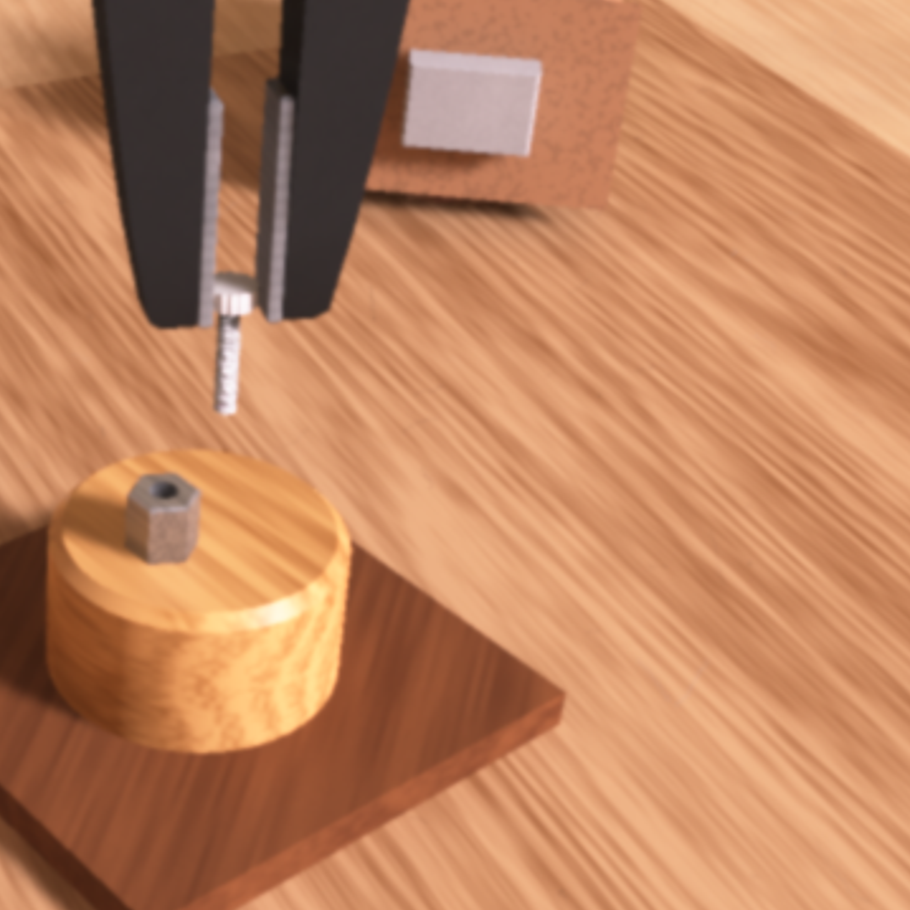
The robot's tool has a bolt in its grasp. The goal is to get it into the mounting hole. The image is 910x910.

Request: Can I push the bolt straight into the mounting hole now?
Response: No. Tilt the bolt's back end 4° toward the viewer, pivoting on its tip. Move the bolt 7 mm to the left and 2 mm toward the viewer. Then slide it straight in.
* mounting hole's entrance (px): (164, 490)
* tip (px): (224, 409)
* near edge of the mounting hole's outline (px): (163, 499)
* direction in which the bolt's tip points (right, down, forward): [-0.03, 0.85, 0.53]
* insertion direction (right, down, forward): [-0.04, 0.81, 0.58]
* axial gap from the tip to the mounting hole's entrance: 12 mm
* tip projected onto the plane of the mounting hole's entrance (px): (219, 484)
